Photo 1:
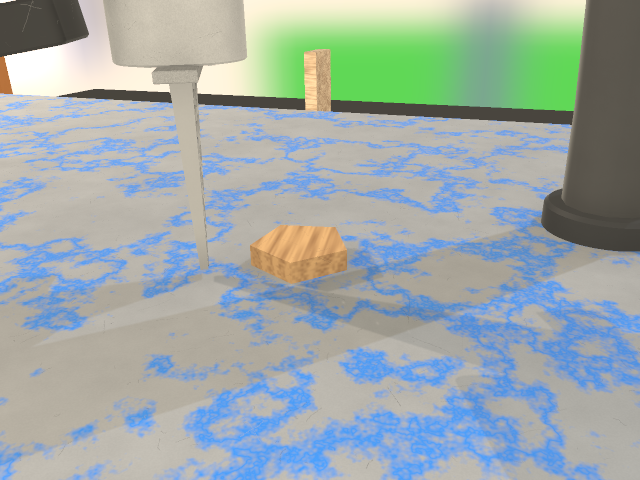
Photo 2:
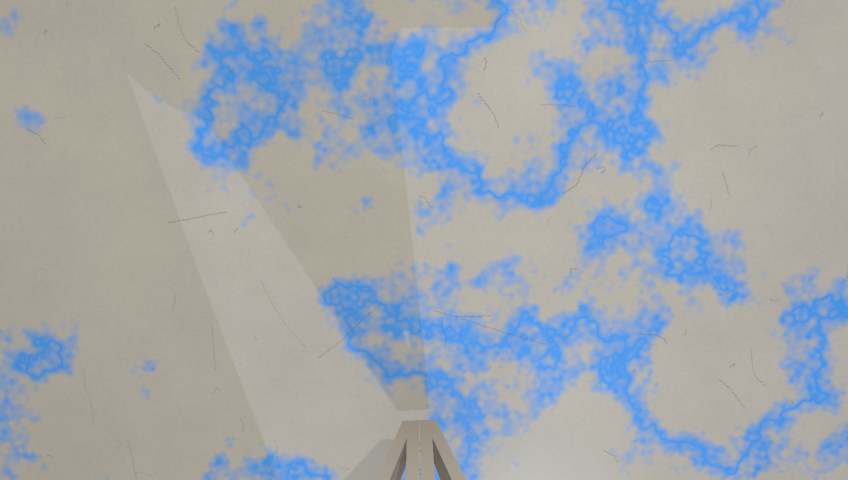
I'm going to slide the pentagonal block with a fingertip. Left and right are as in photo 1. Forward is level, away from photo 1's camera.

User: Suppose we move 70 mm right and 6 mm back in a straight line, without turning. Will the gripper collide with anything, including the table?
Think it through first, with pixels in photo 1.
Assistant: Path of the gripper's tip: (204, 266) to (311, 268)
Height above the table: 6 mm to 6 mm
After 39 mm, a finger hits the pentagonal block at (266, 252).
Answer: Yes
